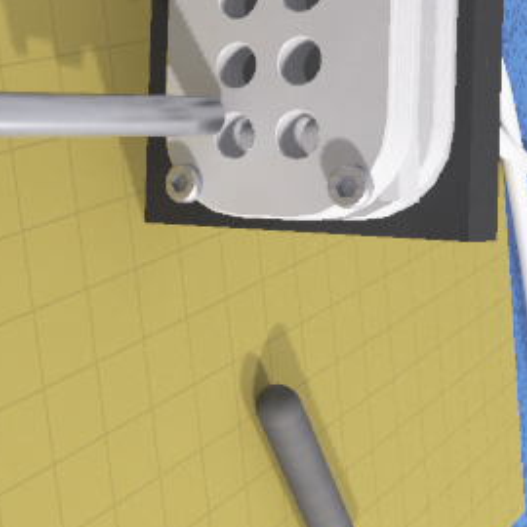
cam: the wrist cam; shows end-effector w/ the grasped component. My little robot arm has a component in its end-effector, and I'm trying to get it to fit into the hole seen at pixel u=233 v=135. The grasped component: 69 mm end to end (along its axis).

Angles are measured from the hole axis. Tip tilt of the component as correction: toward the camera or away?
As correction, the tip should be tilted 4° away from the camera.
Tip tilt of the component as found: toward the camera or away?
As found, the tip is tilted 4° toward the camera.
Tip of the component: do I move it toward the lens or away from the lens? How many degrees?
Away from the lens, 4°
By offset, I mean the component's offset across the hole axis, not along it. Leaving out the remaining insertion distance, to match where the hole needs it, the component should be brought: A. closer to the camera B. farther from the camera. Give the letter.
A
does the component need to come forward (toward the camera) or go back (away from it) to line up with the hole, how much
forward, 4 mm
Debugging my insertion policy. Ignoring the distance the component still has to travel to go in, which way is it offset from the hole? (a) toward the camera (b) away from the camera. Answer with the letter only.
b
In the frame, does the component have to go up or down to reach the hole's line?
It has to go down in the frame.
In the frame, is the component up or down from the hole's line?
It's up from the line in the frame.
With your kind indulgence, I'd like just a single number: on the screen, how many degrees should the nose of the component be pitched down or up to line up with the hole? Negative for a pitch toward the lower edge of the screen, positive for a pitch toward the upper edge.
-4°
